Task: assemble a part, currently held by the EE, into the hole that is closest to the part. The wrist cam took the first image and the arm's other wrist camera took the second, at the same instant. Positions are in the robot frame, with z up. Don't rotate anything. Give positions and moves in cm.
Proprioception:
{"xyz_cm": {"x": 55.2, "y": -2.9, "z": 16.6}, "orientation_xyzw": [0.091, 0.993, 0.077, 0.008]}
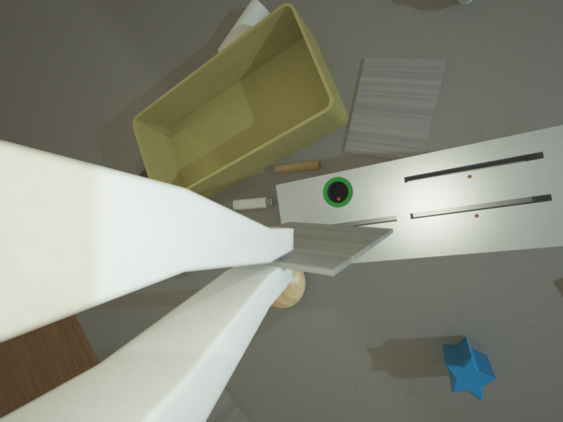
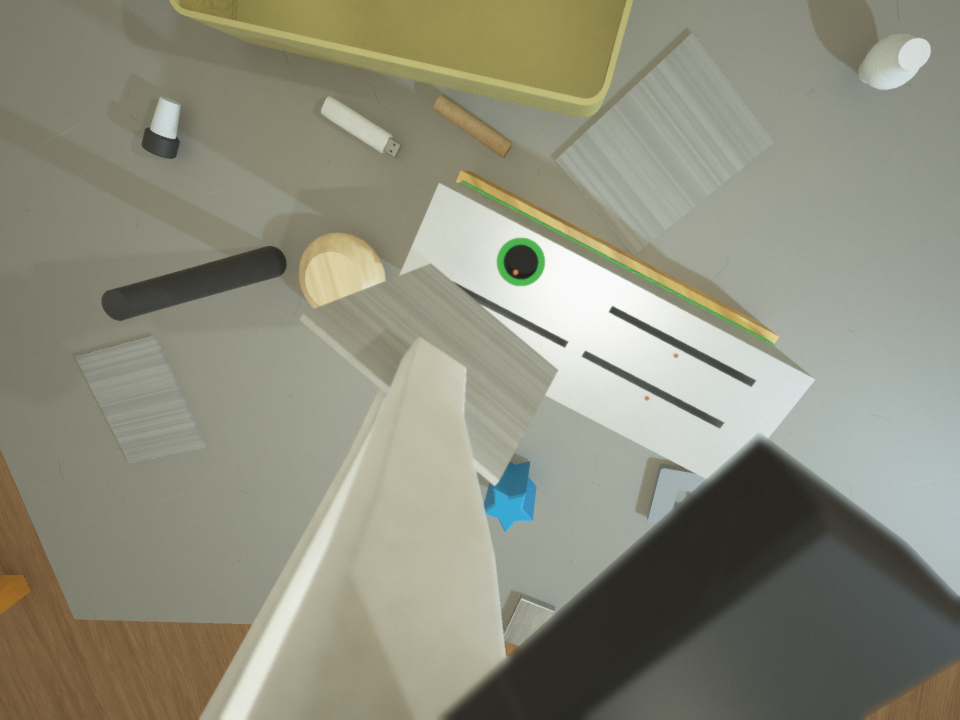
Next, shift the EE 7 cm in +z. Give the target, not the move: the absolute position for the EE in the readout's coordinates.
{"x": 55.2, "y": -2.9, "z": 23.6}

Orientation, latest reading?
[0.091, 0.993, 0.077, 0.008]
